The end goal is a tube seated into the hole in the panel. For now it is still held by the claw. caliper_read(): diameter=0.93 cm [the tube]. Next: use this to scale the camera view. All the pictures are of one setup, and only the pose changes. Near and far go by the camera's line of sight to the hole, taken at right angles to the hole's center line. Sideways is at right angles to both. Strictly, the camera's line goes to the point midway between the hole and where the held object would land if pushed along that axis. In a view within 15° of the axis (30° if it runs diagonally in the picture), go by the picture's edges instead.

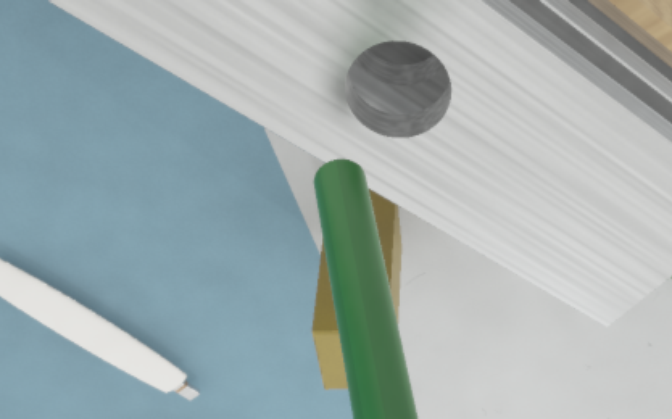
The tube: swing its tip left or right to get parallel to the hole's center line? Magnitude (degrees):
right, 11 deg

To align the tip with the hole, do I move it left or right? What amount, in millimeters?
right, 9 mm

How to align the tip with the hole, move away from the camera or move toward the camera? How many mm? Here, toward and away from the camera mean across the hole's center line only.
toward, 10 mm

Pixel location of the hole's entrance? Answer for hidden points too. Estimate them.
[398, 91]

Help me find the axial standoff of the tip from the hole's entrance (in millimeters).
13 mm

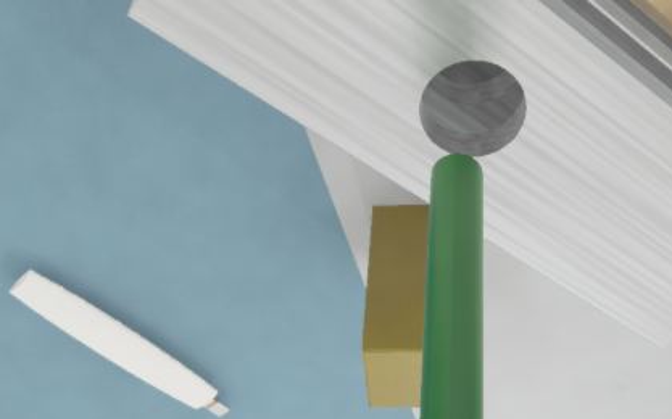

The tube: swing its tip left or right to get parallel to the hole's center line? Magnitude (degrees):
left, 1 deg

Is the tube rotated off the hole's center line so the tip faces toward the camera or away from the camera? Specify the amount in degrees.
toward, 2 deg

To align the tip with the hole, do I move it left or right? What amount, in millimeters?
right, 3 mm

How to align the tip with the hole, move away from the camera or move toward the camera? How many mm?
toward, 8 mm

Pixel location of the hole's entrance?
[472, 110]

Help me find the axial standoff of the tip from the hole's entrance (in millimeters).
8 mm

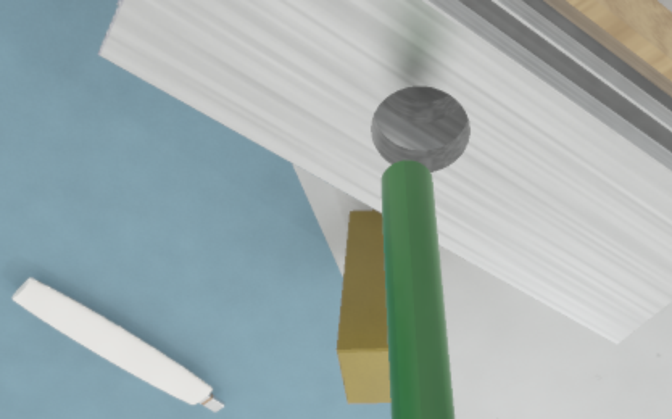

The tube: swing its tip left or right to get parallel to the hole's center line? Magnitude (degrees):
right, 4 deg

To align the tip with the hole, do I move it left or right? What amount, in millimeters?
right, 2 mm

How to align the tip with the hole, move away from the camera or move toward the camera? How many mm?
away, 1 mm

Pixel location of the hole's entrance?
[420, 131]

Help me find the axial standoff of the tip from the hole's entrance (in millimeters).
16 mm

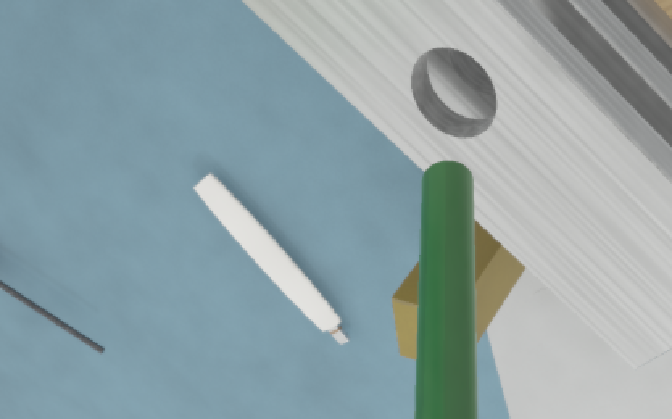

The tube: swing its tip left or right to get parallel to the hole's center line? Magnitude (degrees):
right, 22 deg

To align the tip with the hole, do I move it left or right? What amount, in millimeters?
left, 9 mm

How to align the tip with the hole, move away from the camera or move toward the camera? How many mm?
away, 7 mm

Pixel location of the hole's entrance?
[453, 94]

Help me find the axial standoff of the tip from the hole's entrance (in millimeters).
26 mm

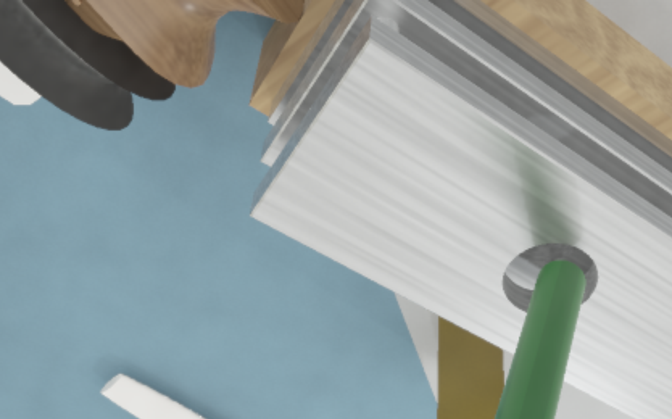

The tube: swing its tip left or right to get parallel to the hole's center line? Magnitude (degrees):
left, 11 deg

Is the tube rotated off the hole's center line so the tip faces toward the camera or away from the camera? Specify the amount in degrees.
away, 13 deg

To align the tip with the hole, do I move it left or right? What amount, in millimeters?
left, 2 mm

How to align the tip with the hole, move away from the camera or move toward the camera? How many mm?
away, 3 mm

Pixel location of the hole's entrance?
[550, 280]

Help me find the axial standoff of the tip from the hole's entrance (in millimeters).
4 mm

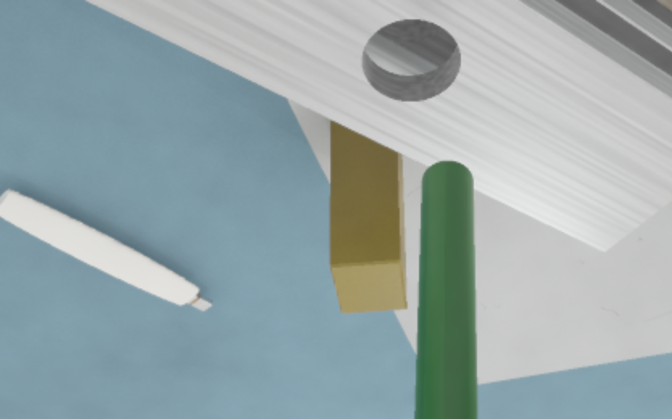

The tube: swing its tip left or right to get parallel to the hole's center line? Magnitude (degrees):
left, 3 deg

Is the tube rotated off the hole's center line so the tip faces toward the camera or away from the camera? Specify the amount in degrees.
away, 10 deg

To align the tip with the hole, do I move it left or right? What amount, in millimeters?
left, 6 mm

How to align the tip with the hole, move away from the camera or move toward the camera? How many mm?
toward, 2 mm

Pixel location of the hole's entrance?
[411, 62]

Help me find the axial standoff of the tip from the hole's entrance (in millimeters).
28 mm
